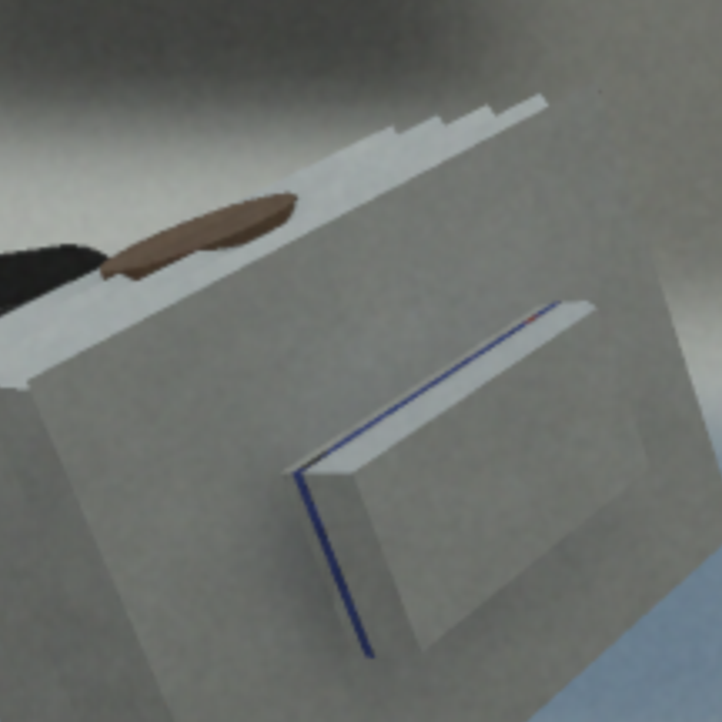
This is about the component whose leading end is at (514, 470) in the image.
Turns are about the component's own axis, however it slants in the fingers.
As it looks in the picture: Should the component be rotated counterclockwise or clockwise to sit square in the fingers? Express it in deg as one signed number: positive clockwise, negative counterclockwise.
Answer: 15
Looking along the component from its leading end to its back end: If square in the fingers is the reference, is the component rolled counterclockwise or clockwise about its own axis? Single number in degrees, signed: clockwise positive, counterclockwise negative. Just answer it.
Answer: -15
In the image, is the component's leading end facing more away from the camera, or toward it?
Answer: Toward
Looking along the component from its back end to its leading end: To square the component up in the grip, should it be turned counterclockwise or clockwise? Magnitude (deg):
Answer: Counterclockwise, 15°
